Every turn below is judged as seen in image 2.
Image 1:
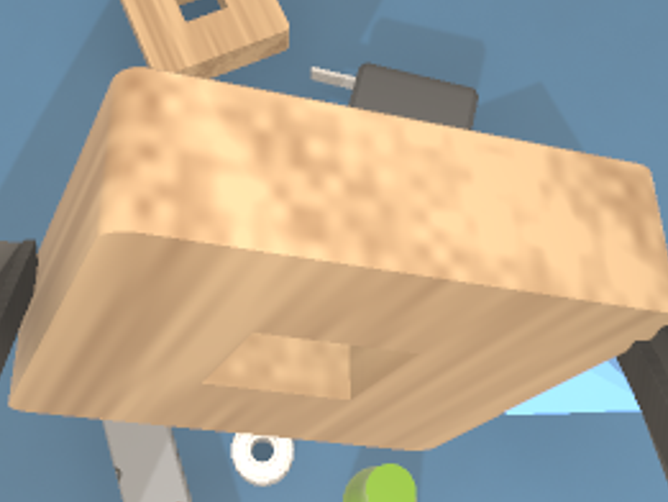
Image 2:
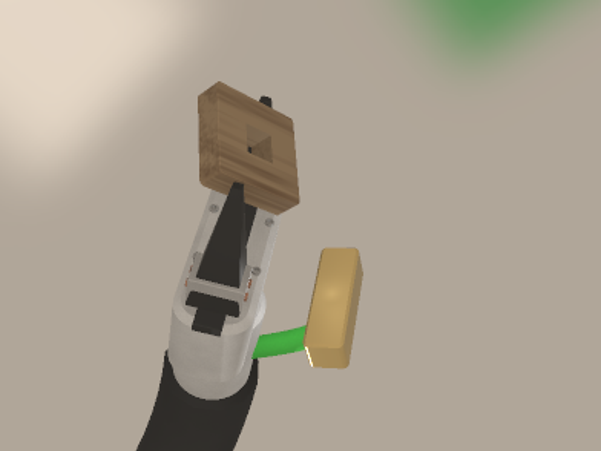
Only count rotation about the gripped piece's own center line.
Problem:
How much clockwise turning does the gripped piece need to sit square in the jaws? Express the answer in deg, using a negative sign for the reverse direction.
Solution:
+20
